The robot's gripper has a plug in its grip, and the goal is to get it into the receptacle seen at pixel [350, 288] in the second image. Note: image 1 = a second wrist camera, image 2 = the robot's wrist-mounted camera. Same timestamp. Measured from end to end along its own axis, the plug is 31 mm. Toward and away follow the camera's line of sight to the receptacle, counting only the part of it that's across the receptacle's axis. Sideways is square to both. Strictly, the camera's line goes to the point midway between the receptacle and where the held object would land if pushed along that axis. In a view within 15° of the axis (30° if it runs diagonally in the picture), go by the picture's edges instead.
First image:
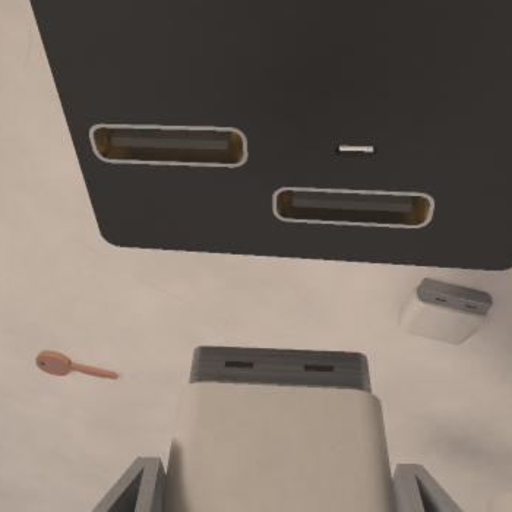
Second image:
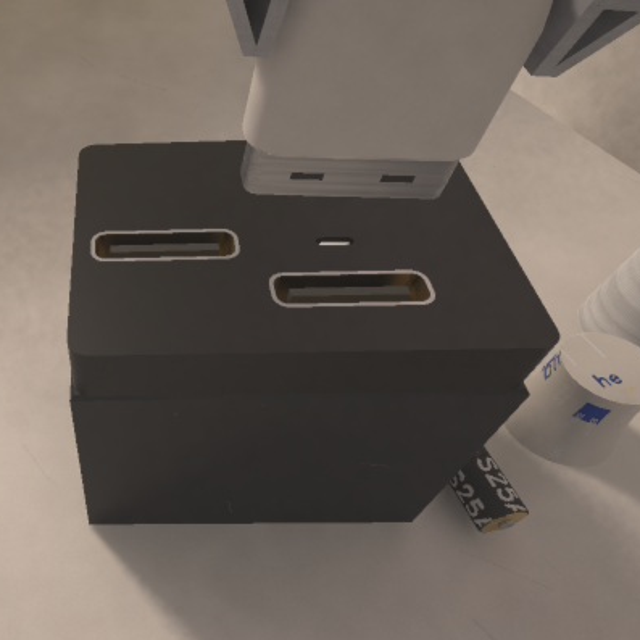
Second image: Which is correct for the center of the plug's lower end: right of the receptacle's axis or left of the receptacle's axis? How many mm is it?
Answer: left, 8 mm

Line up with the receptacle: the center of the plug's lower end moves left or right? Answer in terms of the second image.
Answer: right

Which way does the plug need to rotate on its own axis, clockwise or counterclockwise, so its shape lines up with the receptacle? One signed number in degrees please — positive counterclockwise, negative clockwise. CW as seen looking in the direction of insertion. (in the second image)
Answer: 0.3

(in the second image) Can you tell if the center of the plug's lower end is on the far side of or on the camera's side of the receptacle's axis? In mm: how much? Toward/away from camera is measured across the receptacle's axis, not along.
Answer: camera's side, 14 mm

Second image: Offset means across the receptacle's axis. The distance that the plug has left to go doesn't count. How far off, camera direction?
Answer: 14 mm too close to the camera.

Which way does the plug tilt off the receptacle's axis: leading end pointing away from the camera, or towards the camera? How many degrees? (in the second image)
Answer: towards, 1.6°

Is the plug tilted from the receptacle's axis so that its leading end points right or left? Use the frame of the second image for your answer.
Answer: left

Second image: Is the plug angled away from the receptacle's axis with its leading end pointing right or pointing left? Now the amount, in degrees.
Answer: left, 3.0°
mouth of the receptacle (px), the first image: (351, 207)
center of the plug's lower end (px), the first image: (279, 360)
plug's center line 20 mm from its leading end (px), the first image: (277, 476)
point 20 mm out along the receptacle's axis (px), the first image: (354, 280)
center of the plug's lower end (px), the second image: (338, 183)
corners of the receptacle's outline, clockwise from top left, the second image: (271, 276), (421, 272), (433, 301), (277, 304)
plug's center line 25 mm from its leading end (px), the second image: (404, 12)
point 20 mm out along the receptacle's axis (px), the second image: (382, 210)
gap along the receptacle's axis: 33 mm
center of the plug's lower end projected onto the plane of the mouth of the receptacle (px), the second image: (294, 320)
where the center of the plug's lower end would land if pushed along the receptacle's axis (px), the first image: (289, 232)
